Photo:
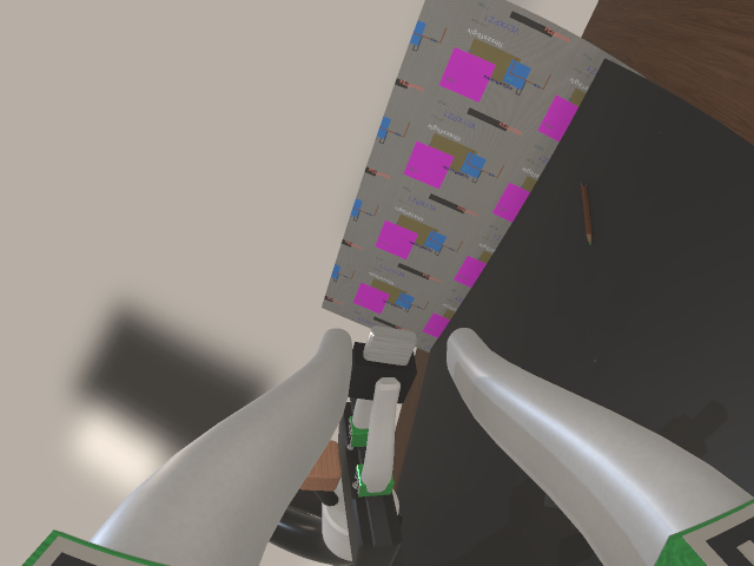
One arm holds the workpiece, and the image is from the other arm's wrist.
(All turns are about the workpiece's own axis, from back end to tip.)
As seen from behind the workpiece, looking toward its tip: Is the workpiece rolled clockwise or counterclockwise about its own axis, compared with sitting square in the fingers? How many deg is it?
counterclockwise, 6 deg

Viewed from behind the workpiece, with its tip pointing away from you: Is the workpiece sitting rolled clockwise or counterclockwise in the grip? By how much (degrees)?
counterclockwise, 6 deg

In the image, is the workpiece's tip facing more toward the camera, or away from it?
toward
